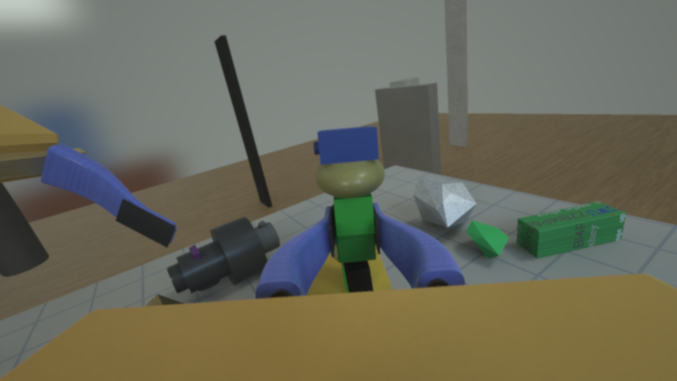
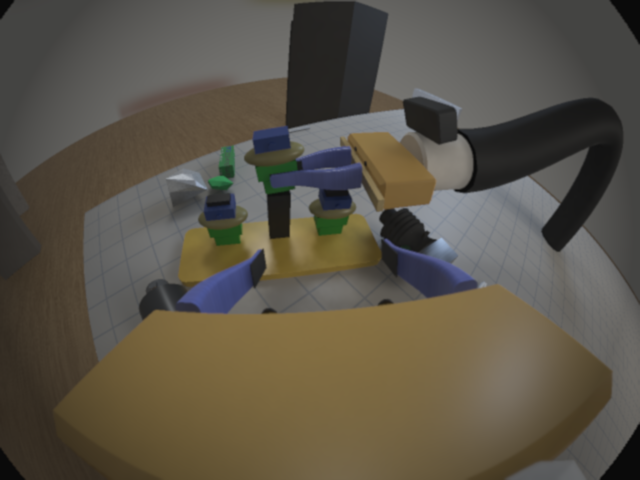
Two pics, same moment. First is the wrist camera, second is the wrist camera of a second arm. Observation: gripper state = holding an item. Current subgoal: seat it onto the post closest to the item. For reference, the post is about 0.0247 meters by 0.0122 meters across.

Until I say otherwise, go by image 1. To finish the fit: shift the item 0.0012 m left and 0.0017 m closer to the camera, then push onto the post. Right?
No. That move goes the wrong way. Tilt the item's top 5° left and 8° closer to the camera, pivoting on its leading end. Turn it 2° counterclockwise, as seen from its top. Move the item 0.0012 m left and 0.0017 m farther from the camera. Then push it straight on.

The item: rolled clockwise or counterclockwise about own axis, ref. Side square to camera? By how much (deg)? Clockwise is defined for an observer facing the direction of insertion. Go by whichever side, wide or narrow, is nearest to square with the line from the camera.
counterclockwise, 2°

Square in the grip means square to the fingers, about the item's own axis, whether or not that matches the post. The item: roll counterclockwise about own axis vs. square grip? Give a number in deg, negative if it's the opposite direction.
2
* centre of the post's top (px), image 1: (354, 255)
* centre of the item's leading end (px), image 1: (355, 248)
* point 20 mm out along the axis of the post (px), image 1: (348, 221)
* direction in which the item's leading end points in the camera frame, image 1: [0.09, 0.97, 0.22]
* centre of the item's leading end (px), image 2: (280, 187)
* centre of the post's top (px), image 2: (278, 192)
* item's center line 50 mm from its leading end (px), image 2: (272, 141)
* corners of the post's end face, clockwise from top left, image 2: (266, 189), (289, 187), (291, 195), (266, 196)
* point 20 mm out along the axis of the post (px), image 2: (278, 176)
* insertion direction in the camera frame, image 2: [-0.09, 0.67, 0.74]
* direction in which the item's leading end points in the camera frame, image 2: [0.07, 0.71, 0.70]
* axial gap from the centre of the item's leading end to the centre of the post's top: 0.0055 m
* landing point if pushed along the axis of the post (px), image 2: (280, 191)
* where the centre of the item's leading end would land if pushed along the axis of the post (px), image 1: (356, 257)
